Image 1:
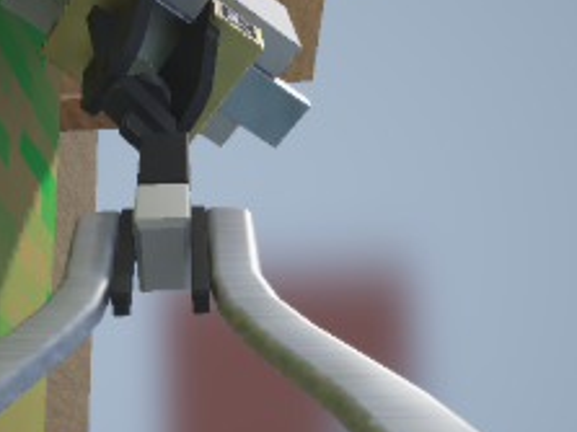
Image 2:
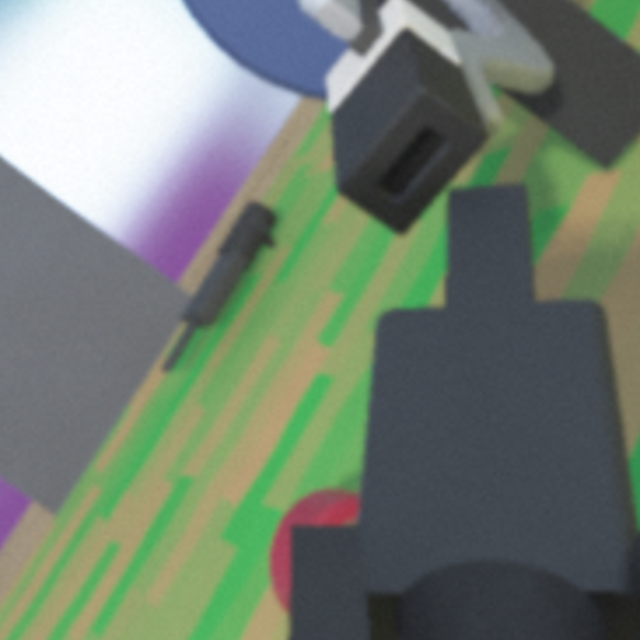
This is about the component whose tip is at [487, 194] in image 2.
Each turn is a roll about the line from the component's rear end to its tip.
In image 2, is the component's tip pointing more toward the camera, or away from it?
away

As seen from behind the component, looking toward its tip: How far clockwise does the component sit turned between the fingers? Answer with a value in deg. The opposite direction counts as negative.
-11
